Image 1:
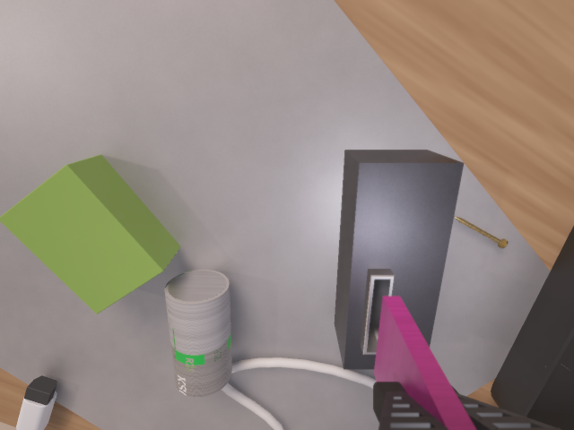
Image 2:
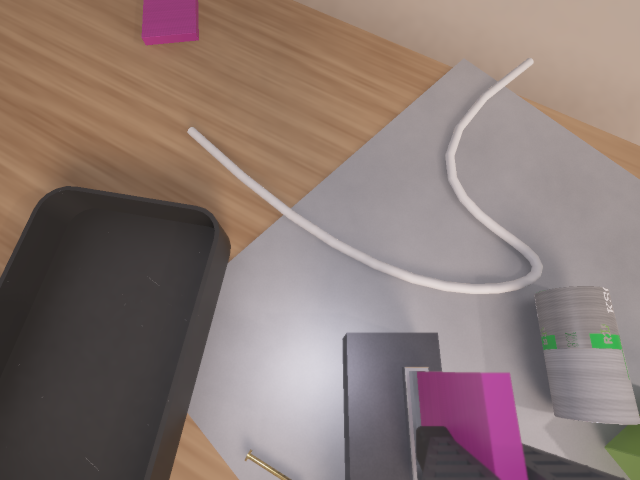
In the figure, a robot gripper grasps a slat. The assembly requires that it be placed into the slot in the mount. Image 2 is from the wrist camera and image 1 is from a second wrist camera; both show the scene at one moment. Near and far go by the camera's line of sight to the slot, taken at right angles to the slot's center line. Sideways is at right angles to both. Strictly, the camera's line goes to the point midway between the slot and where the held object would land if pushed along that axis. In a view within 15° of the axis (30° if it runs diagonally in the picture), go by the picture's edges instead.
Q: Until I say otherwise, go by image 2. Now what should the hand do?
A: It's lined up and straight, so push it straight in.
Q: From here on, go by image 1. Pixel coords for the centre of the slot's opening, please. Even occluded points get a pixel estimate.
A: [378, 317]
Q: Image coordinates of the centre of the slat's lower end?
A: [386, 336]
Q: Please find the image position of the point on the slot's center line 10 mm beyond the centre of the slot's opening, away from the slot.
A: [384, 332]
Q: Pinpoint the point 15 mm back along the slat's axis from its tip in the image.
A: [397, 363]
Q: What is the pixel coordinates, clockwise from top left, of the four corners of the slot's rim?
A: [374, 279], [390, 279], [381, 352], [366, 352]
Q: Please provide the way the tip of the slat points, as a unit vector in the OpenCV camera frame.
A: [0.00, -0.34, 0.94]
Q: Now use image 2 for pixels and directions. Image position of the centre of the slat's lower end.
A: [430, 427]
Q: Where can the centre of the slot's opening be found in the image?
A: [421, 423]
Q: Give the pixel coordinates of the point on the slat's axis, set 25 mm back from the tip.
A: [453, 439]
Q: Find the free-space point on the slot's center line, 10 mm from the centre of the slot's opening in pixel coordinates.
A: [428, 426]
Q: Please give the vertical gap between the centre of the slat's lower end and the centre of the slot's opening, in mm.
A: 12.5
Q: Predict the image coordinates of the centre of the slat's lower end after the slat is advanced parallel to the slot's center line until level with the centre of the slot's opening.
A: [421, 423]
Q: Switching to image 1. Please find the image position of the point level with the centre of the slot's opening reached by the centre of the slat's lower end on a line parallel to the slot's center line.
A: [378, 317]
